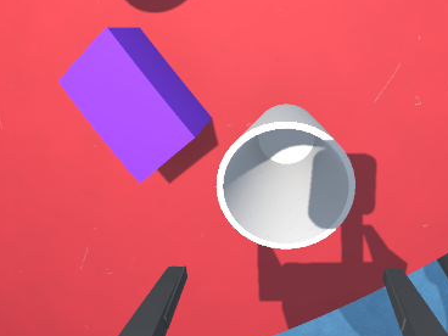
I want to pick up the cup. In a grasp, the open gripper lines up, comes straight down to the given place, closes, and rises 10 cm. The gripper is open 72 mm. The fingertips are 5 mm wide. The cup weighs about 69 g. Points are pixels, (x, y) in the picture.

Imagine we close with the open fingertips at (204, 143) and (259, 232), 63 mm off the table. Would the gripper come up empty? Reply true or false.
true
